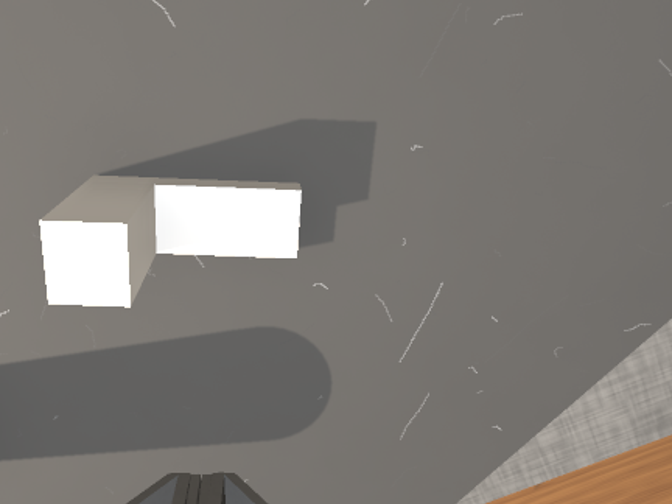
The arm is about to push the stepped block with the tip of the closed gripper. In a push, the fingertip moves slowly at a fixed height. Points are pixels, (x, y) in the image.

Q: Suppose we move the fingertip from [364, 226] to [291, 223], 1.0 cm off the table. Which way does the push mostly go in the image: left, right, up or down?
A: left

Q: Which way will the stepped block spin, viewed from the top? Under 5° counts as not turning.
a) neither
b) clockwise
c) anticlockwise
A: a
